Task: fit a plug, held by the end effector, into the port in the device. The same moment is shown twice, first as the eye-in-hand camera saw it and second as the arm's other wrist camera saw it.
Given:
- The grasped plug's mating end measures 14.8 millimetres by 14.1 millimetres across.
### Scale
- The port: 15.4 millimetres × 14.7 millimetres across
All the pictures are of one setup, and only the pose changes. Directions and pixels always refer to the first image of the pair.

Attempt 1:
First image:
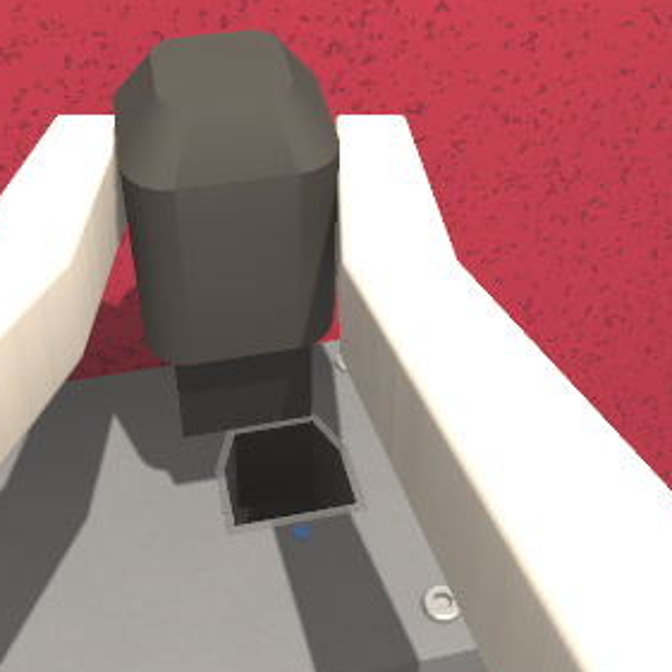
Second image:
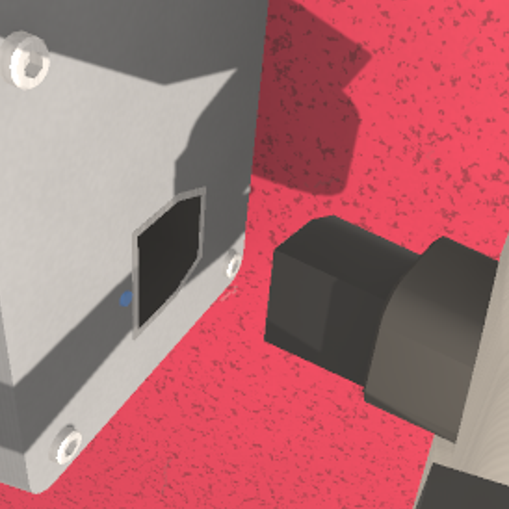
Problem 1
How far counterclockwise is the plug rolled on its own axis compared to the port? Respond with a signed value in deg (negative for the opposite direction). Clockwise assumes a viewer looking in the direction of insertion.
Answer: -1.0
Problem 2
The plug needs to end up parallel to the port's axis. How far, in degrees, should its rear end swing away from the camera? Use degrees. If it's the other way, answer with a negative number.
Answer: 7.9

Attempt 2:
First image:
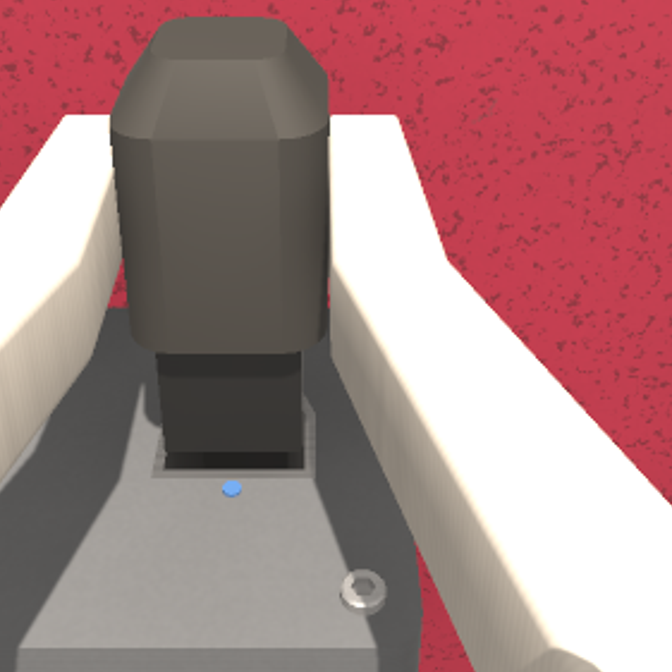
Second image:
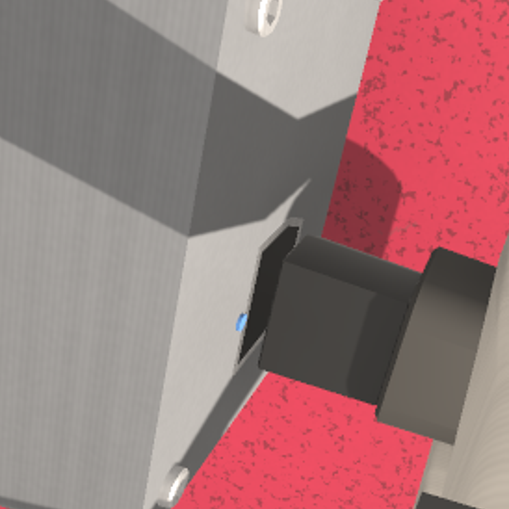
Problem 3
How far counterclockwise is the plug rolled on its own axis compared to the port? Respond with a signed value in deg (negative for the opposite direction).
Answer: 0.0
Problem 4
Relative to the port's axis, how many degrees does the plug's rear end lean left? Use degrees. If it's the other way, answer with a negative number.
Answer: 0.0
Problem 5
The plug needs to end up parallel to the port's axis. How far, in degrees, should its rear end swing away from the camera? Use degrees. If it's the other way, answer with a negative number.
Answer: 0.0

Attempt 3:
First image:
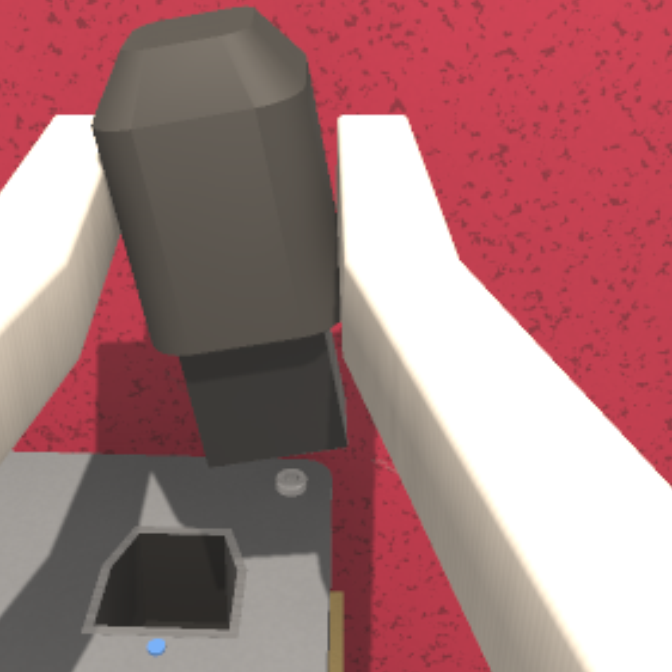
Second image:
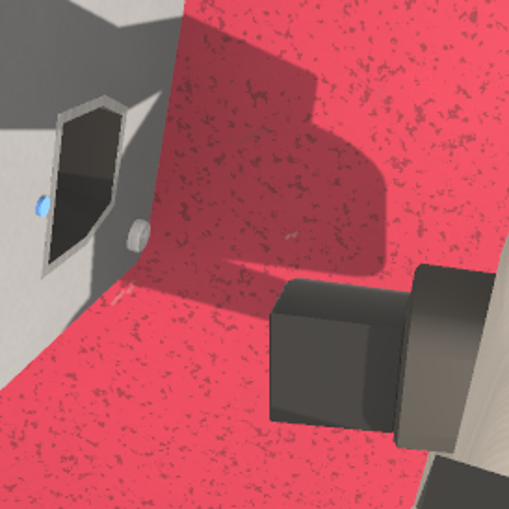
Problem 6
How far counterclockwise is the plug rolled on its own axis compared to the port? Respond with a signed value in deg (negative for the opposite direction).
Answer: 2.1
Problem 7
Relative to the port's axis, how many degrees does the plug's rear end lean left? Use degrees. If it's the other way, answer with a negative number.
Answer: 10.4
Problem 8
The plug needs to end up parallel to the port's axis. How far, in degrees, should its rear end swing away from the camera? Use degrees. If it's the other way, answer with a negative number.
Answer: -1.6

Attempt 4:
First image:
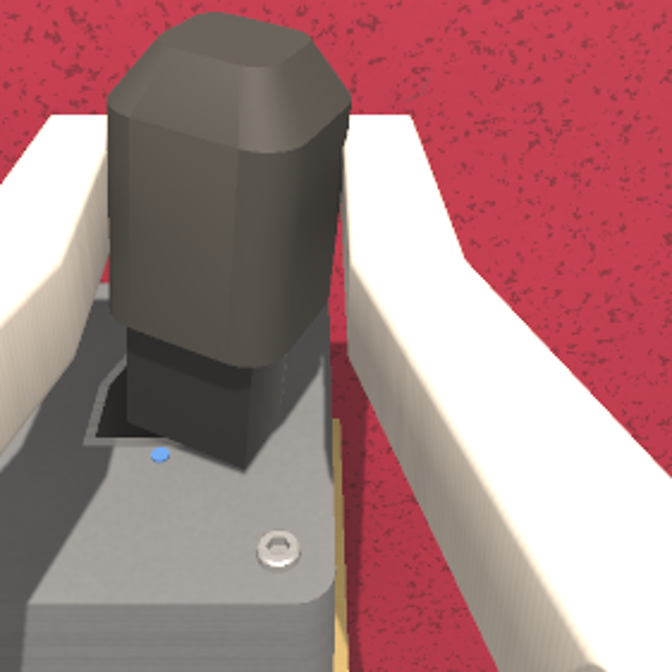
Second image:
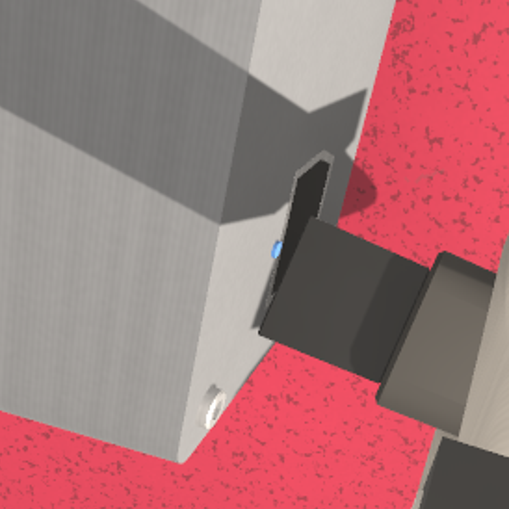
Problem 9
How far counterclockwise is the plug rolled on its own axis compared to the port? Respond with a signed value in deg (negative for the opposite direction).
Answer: -24.2
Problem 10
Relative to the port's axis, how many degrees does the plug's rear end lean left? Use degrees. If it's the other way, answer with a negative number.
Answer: -4.9
